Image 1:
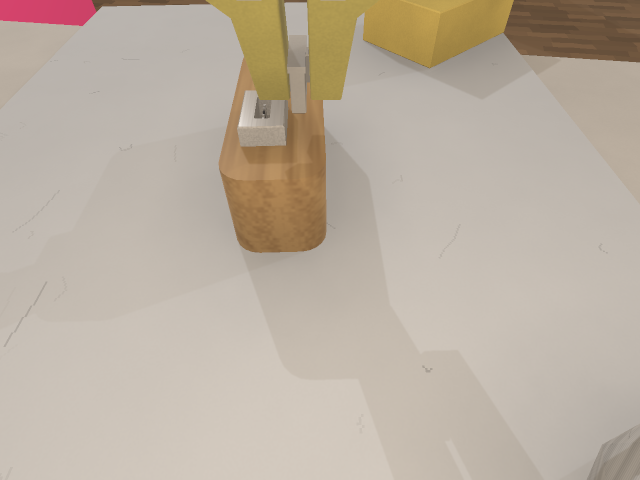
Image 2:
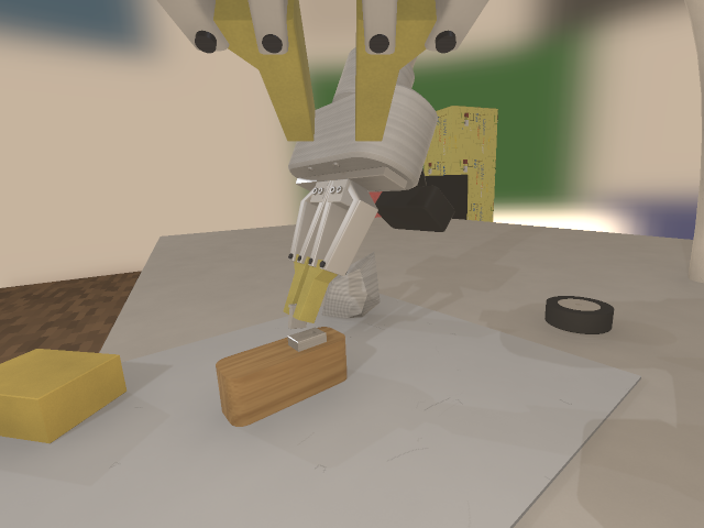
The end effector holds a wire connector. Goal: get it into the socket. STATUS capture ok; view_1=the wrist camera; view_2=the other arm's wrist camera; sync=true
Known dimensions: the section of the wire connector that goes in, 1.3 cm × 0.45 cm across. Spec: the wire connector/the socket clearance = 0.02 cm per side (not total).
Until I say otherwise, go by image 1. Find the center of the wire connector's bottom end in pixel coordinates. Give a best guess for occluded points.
(299, 99)

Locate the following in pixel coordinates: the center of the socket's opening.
(263, 107)

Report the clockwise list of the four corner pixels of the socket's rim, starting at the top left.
(257, 96), (272, 96), (269, 118), (253, 118)

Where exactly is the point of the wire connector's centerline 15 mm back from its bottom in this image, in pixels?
(297, 57)

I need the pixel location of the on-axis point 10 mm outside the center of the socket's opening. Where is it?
(259, 76)

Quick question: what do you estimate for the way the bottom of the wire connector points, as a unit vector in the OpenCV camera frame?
[0.00, 0.51, 0.86]

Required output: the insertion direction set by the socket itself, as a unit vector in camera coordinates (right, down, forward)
[0.01, 0.67, 0.75]

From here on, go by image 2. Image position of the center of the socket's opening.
(306, 334)

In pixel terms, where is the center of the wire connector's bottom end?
(297, 327)

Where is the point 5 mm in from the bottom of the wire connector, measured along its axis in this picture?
(297, 321)

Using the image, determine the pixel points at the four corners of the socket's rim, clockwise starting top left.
(296, 336), (313, 330), (316, 332), (300, 338)

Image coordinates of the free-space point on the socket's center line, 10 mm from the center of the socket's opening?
(305, 320)

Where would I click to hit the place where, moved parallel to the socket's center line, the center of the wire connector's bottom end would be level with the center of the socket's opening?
(297, 329)

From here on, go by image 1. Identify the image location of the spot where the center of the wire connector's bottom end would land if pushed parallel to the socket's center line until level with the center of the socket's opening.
(299, 104)

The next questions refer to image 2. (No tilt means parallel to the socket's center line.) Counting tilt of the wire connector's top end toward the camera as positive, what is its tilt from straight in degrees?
-5.9°

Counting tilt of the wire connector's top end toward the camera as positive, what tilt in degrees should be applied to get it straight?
5.9°

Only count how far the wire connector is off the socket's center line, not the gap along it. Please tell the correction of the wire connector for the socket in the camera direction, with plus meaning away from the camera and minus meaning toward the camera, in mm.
-9.8 mm

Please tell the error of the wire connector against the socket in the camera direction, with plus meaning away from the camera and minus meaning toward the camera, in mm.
+9.8 mm

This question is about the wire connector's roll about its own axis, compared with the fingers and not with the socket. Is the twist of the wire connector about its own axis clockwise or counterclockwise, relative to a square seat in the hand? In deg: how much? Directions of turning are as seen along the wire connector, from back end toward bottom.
0.0°

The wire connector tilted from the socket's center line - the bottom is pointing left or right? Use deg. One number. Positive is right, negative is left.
-9.7

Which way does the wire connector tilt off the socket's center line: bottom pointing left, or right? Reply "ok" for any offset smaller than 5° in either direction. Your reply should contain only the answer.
left

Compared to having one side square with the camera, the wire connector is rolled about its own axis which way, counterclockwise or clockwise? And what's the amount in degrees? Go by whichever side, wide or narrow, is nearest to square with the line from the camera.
Can't tell exactly from this view: probably between 24.0° counterclockwise and 53.0° counterclockwise. A closer look or another angle would help.

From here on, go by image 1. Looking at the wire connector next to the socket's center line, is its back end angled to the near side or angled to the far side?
near side
